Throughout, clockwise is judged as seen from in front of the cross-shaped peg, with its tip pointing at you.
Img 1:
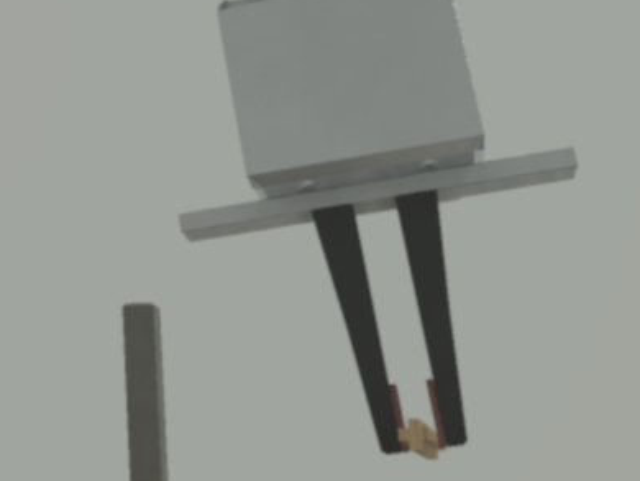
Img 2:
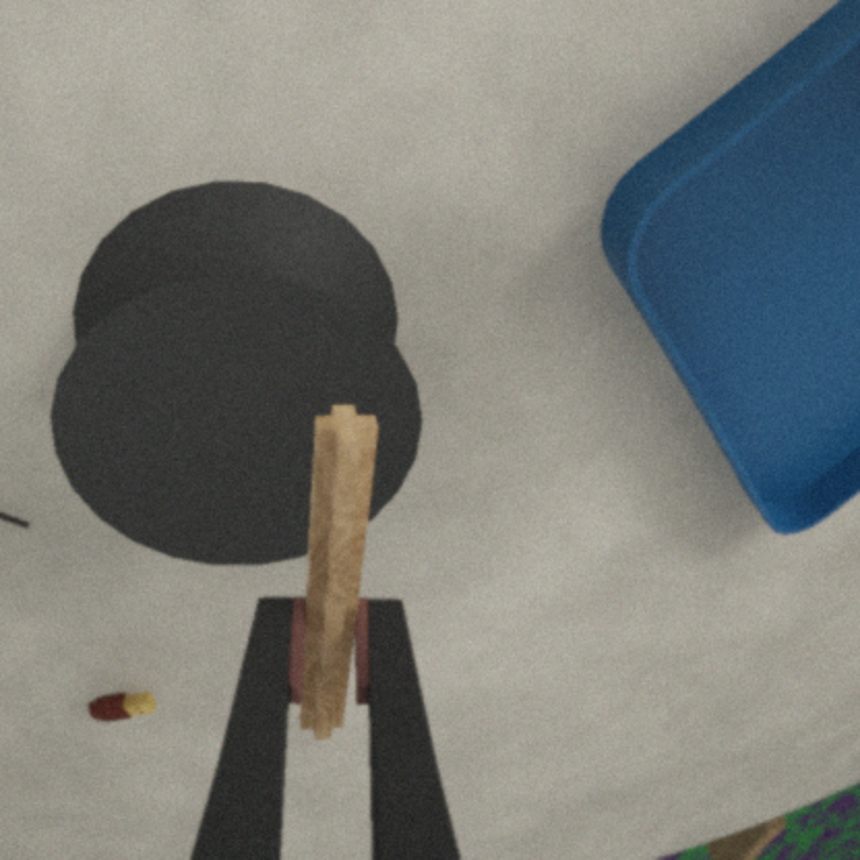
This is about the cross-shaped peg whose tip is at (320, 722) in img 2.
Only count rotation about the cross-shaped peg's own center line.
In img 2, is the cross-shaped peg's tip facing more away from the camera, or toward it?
away
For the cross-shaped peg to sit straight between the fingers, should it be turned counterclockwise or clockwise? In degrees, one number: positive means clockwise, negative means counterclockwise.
-6.8
